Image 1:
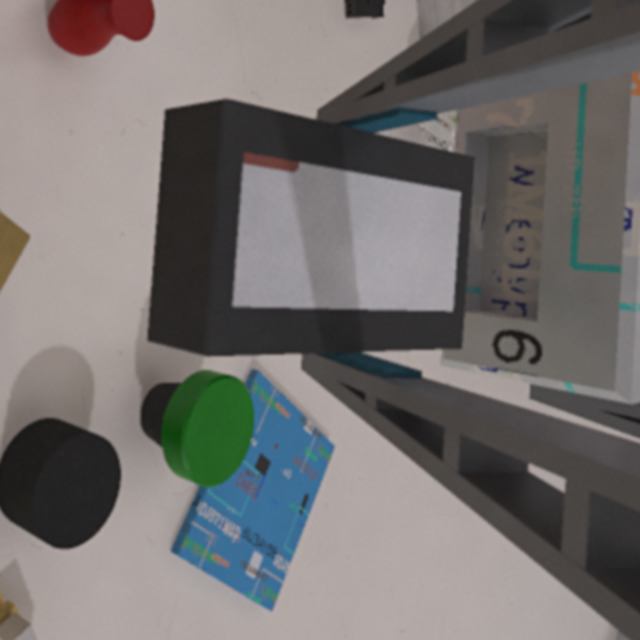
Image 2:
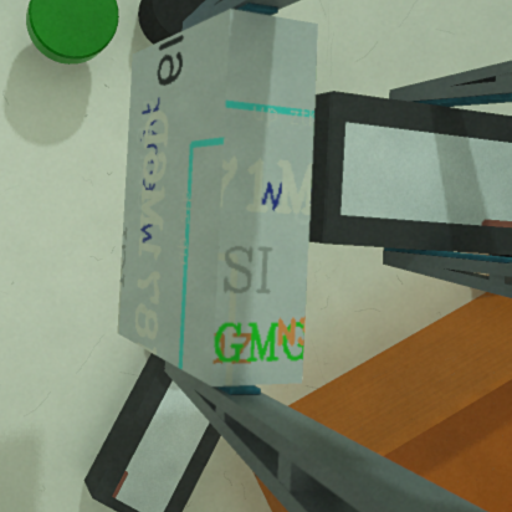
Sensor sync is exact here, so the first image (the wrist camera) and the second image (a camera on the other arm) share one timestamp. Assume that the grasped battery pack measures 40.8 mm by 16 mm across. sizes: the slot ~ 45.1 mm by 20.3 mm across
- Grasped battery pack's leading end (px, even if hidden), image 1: [435, 250]
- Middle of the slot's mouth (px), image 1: [499, 221]
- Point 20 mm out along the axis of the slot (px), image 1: [449, 215]
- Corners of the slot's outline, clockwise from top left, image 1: [464, 130], [548, 123], [537, 321], [454, 311]
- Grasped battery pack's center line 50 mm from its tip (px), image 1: [276, 234]
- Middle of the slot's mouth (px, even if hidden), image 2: [233, 191]
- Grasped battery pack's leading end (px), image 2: [305, 167]
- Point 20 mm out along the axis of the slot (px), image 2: [296, 196]
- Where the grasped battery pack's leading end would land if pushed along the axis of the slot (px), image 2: [233, 161]
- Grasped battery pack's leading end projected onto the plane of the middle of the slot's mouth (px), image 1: [494, 255]
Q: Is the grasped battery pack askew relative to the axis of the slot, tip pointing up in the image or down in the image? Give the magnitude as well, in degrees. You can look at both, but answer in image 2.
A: Up, 1°
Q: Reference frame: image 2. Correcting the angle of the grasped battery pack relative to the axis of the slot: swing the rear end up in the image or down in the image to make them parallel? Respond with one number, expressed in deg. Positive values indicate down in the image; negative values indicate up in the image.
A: -1
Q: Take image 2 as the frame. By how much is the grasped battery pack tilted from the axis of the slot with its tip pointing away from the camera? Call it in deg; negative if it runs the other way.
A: 1
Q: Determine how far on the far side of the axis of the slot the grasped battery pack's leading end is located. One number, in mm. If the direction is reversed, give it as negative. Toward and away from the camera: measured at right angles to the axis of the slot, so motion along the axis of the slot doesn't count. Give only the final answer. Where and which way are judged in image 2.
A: 1.2
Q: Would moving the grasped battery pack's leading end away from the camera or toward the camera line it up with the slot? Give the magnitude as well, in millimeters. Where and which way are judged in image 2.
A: Toward, 1.2 mm
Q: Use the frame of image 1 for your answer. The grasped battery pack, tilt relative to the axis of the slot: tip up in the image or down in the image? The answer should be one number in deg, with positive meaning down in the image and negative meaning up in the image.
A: 1
